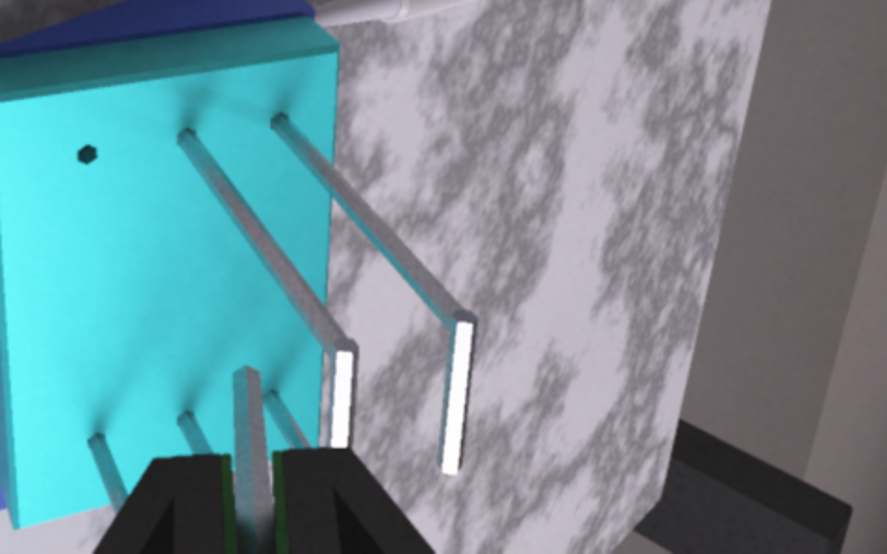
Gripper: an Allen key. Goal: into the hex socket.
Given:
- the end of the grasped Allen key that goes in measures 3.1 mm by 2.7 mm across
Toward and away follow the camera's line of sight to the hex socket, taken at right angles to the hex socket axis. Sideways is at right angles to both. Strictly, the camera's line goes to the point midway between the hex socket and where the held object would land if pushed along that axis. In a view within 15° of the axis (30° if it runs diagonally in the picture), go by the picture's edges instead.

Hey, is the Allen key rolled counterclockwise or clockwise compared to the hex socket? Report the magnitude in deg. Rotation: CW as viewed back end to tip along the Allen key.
0 degrees
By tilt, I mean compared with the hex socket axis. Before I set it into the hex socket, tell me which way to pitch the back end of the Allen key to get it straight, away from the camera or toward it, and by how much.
Away from the camera by 28°
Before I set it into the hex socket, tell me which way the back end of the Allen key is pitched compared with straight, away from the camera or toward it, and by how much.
Toward the camera by 28°
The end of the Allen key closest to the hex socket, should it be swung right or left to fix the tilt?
It should be swung left.
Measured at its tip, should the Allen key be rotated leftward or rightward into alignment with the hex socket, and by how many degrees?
Leftward, 9°
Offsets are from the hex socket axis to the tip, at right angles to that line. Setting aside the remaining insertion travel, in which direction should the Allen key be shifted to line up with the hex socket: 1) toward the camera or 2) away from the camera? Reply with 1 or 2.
2
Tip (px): (246, 379)
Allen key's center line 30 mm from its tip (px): (254, 515)
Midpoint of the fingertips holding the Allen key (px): (253, 496)
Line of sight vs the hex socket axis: 32 degrees
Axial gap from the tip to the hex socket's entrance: 64 mm
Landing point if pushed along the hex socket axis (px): (78, 97)
